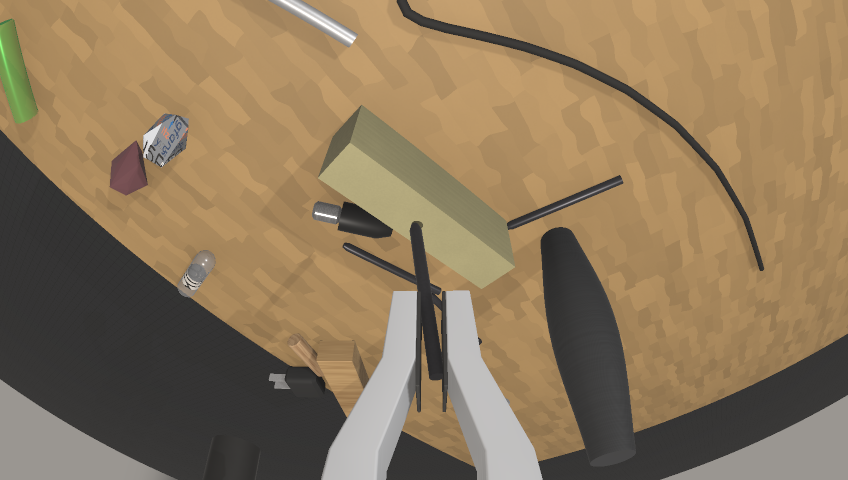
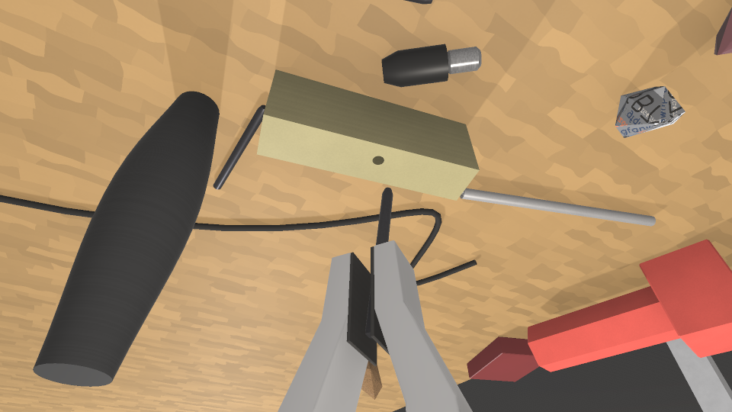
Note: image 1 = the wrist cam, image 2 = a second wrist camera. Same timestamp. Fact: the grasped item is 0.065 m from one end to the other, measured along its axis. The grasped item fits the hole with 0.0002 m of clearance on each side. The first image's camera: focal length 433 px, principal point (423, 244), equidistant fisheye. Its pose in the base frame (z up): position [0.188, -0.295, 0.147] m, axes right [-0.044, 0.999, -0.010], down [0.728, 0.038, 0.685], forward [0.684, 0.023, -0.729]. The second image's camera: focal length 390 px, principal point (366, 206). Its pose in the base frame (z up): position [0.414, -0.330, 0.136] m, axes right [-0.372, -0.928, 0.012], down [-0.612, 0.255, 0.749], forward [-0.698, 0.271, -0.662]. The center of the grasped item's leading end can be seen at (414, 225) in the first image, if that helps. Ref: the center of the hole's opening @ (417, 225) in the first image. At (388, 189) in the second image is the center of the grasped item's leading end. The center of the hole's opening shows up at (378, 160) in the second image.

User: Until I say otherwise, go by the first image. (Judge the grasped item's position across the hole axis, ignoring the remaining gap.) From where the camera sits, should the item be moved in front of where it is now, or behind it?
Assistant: behind
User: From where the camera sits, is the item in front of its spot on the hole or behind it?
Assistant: in front
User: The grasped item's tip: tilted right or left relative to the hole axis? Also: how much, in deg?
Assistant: 7° left
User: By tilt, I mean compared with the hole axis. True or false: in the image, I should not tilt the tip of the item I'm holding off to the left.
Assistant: True
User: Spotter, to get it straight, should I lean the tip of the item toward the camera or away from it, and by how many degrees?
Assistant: Away from the camera, 2°
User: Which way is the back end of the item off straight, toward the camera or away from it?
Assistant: Away from the camera, by 2°.
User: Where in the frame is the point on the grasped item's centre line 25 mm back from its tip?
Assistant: (422, 274)
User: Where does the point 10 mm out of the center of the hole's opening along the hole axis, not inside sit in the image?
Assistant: (416, 241)
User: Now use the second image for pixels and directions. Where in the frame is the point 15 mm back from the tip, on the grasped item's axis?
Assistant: (385, 216)
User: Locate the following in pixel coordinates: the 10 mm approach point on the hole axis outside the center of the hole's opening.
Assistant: (379, 176)
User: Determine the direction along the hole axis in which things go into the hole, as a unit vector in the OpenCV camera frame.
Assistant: [-0.01, -0.75, 0.66]
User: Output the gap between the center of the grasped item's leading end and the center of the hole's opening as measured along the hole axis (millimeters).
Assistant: 10.3
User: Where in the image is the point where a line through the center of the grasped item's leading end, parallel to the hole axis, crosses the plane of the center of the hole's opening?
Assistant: (386, 173)
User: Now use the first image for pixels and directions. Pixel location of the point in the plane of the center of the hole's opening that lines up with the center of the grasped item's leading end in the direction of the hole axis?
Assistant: (415, 209)
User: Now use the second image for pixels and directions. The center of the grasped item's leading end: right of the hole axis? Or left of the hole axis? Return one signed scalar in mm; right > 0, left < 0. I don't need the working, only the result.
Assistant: 3.5
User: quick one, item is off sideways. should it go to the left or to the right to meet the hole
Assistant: to the left
